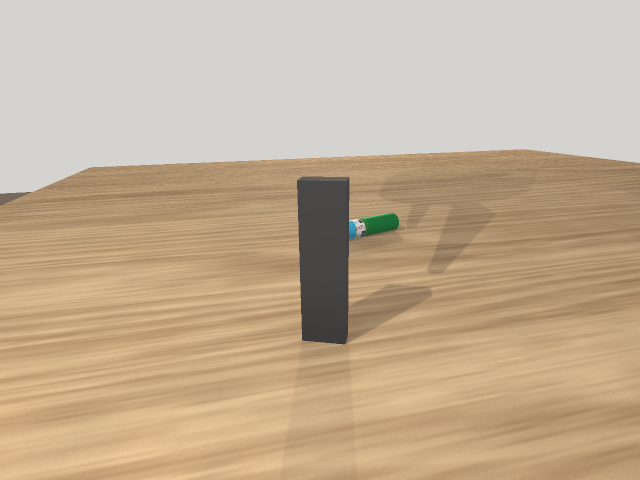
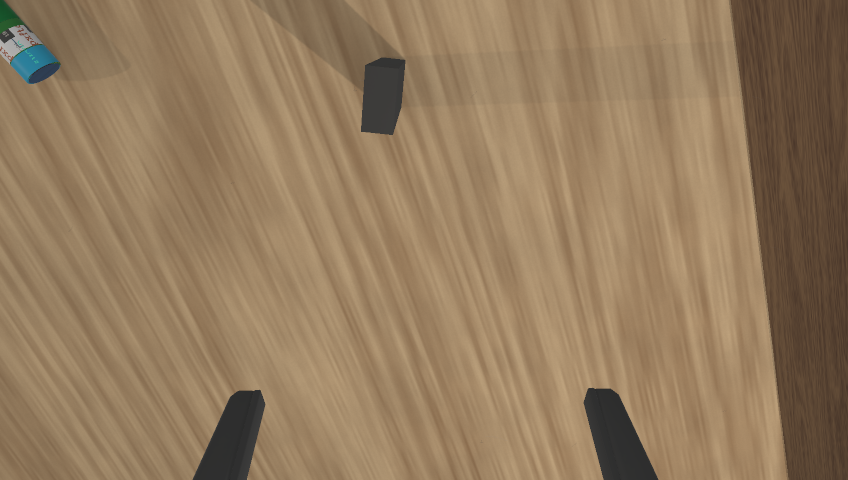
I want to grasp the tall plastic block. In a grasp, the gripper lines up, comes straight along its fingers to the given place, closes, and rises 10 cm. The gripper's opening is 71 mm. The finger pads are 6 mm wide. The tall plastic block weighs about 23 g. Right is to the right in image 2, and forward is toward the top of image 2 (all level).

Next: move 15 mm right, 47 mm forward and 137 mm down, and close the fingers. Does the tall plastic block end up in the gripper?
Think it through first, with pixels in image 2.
Open fingertips: (374, 106) and (540, 105)
Their height above the table: 58 mm
Way in: a finger hits the tall plastic block at (369, 129).
Answer: No

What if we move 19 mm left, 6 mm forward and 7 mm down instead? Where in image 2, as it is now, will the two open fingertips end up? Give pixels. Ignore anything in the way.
(187, 355) and (496, 353)
